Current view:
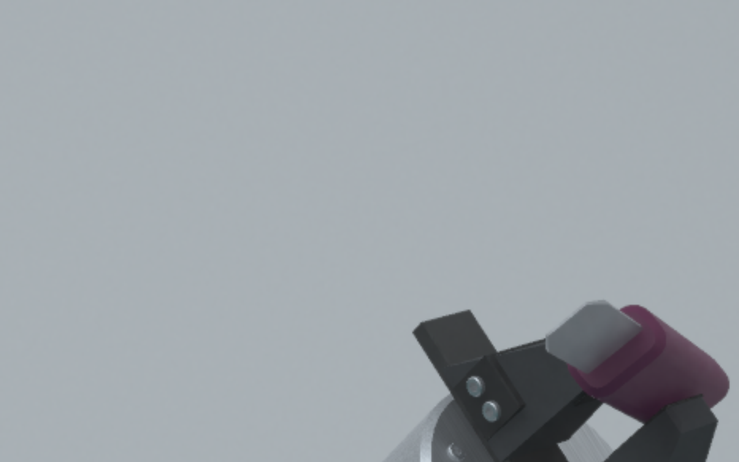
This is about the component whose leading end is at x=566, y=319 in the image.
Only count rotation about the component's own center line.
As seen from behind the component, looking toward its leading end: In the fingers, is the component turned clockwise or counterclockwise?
Clockwise
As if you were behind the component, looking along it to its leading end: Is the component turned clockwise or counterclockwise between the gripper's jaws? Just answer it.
Clockwise
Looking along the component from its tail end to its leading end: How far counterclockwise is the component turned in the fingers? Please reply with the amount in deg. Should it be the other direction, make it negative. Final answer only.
-5
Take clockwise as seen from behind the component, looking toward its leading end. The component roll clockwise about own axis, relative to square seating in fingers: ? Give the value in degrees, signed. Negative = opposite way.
5
